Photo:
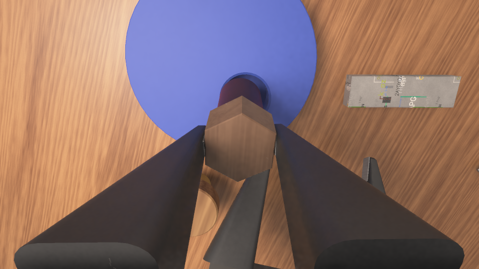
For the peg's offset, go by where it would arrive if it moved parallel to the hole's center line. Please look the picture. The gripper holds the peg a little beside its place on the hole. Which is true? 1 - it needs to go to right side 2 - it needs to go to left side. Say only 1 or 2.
1
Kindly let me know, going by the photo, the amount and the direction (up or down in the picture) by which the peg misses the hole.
Up, 1.7 mm
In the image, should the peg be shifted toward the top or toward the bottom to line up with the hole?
Toward the bottom
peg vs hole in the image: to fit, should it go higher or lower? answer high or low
low
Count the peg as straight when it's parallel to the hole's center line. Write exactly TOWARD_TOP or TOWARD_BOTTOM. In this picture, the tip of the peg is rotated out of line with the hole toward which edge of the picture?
TOWARD_TOP
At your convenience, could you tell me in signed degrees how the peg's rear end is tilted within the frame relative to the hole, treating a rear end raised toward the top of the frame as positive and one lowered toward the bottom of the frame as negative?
-9°
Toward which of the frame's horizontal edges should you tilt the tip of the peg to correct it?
Toward the bottom edge
